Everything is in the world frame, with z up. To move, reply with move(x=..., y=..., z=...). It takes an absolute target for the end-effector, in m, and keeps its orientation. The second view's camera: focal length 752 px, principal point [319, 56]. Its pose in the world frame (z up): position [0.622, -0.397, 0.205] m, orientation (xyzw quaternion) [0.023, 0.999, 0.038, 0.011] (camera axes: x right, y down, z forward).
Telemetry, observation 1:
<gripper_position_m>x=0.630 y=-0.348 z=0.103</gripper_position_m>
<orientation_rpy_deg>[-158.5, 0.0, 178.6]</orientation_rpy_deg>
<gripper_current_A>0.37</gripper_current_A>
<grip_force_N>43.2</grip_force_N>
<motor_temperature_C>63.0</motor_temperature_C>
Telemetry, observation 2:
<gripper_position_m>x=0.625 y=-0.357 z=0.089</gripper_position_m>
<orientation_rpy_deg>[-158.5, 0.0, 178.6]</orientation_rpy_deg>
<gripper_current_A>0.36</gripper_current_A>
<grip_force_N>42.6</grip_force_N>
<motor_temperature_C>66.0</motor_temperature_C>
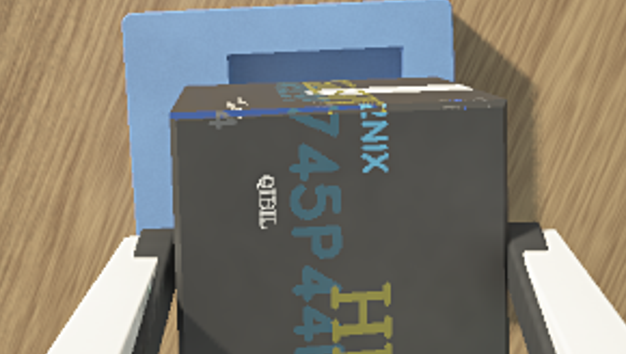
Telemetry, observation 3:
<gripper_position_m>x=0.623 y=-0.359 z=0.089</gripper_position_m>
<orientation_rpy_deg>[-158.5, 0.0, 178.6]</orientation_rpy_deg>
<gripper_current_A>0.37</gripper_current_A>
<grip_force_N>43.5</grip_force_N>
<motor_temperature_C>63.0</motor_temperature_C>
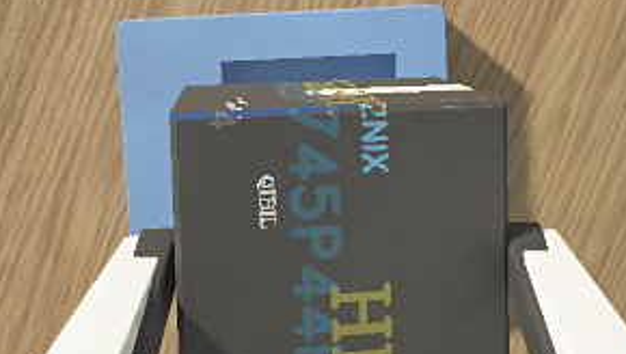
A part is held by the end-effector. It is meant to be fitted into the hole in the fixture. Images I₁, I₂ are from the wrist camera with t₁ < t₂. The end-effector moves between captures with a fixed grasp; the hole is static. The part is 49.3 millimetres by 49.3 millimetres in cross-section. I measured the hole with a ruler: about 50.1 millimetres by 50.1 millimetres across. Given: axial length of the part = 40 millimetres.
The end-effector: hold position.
move(x=0.623, y=-0.359, z=0.089)
